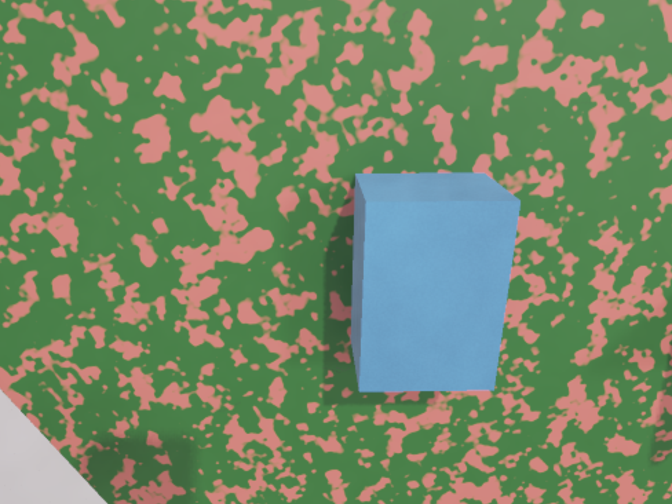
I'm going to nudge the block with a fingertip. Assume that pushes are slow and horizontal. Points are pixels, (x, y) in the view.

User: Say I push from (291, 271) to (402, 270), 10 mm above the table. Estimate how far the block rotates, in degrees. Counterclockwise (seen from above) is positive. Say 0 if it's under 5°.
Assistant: 0

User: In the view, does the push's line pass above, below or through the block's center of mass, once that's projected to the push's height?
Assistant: Through it

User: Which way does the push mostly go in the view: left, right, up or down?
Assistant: right
